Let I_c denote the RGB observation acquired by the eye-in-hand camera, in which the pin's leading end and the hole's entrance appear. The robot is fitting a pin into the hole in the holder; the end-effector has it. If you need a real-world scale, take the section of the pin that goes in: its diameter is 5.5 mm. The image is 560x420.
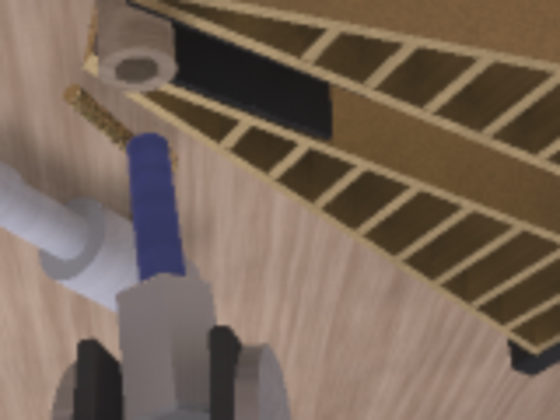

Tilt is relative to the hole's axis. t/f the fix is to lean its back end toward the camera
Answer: false

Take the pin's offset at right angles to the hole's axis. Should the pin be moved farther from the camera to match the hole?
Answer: No

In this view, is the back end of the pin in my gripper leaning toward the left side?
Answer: No

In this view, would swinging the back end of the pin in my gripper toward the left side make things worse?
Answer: No
